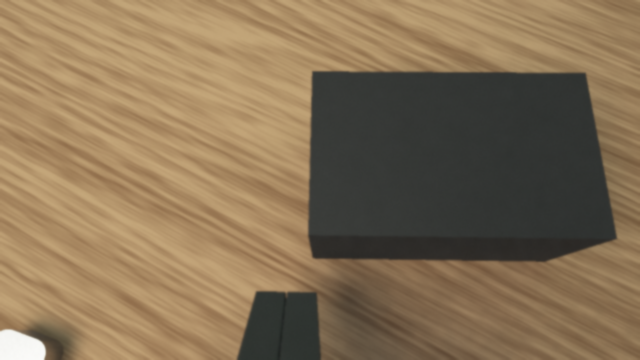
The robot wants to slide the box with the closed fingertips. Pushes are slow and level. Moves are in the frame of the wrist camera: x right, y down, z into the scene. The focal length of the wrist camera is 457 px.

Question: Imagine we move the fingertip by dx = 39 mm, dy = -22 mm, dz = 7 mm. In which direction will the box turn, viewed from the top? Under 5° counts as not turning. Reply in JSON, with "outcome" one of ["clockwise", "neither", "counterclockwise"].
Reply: {"outcome": "neither"}

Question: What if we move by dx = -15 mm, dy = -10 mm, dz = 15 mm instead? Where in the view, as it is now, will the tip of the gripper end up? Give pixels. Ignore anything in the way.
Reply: (239, 263)

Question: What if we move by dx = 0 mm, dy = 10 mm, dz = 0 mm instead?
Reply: (287, 351)

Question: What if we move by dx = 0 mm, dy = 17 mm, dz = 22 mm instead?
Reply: (292, 349)

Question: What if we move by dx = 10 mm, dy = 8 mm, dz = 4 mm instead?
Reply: (328, 340)

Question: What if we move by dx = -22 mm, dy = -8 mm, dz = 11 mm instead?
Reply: (209, 272)

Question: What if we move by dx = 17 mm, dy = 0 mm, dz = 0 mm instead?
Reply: (355, 312)
